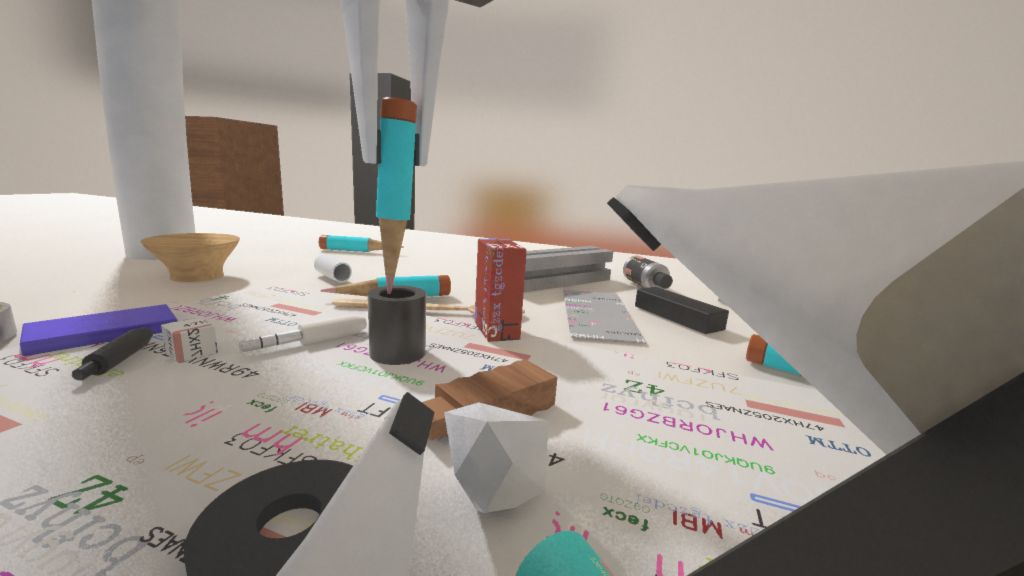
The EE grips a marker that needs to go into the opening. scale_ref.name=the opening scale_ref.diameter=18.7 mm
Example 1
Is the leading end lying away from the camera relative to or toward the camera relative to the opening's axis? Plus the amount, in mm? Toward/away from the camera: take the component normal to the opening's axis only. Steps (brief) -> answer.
Leading end at (389, 293), opening at (397, 292)
Gap along the axis ≈ 0.2 mm
Pushed straight in, it lands at (389, 293)
Its miss has a component of 0.8 px toward the camera
Scale that way ≈ 0.52 px/mm
Offset = 0.8 / 0.52 = 1.5 mm
Answer: 1.5 mm toward

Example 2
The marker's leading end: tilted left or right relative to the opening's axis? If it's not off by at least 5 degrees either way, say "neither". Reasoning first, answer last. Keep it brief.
Leading end at (389, 293)
50 mm back along its center line: (394, 197)
If it were straight, that would be at (387, 197)
The difference has a component of 6.3 px right
At about 2.07 px/mm, that's 6.3 / 2.07 = 3.0 mm
Its back end leans asin(3.0 / 50) = 3° that way, so its leading end points left
Answer: neither

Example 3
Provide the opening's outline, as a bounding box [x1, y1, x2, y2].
[379, 288, 415, 297]

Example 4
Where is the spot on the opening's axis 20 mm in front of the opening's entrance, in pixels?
(397, 256)

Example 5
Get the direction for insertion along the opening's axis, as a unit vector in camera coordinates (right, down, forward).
[-0.06, 0.96, 0.26]

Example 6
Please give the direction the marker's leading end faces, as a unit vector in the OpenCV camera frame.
[-0.12, 0.97, 0.23]
